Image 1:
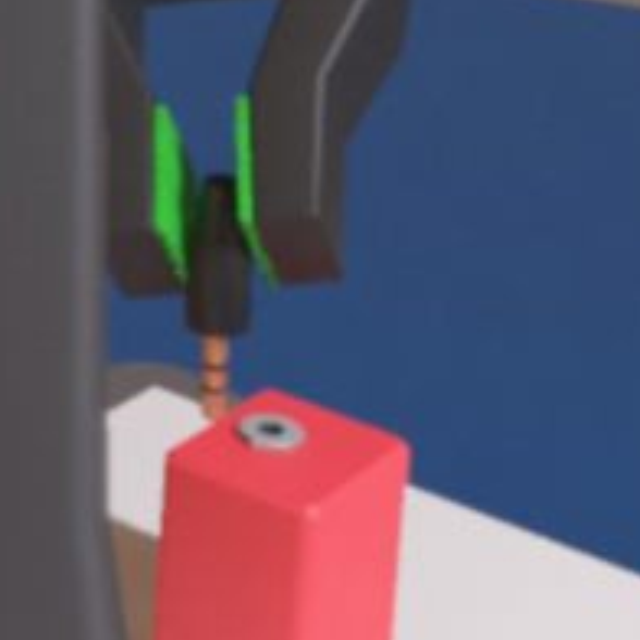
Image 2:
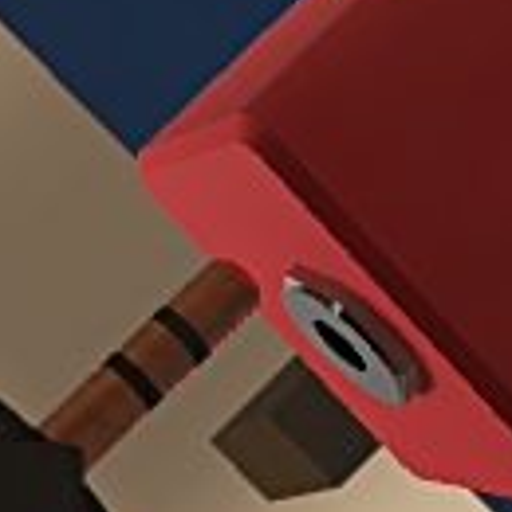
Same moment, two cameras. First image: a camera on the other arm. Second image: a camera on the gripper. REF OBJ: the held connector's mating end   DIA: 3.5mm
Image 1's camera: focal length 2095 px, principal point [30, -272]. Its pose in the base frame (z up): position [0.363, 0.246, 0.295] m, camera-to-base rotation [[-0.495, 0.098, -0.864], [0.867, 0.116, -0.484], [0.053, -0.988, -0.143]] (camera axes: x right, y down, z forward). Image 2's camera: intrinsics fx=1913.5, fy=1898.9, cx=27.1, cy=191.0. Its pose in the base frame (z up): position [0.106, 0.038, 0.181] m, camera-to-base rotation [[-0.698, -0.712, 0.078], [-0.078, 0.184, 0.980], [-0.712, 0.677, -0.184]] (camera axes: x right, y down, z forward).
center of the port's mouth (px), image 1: [271, 429]
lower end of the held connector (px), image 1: [212, 417]
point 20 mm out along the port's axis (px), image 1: [280, 296]
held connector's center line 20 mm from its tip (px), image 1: [218, 283]
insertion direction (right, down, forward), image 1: [-0.05, 0.99, 0.14]
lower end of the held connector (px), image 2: [242, 276]
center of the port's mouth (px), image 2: [340, 344]
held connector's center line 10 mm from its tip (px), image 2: [106, 406]
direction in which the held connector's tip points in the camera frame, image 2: [0.72, -0.66, 0.20]
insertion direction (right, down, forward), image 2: [0.71, -0.68, 0.18]
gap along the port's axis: 2.7 mm
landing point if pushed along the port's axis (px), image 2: [278, 241]
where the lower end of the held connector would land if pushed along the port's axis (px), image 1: [211, 435]
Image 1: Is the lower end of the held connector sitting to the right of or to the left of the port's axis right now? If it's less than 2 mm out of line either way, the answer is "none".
left
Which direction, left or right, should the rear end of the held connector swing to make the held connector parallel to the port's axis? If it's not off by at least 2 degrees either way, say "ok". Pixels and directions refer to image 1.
ok
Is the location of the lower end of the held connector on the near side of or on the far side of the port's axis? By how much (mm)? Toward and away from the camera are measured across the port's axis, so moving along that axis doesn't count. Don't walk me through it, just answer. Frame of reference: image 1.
3.8 mm to the near side
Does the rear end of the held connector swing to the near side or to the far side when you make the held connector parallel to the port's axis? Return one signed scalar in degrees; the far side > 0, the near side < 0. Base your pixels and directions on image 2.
1
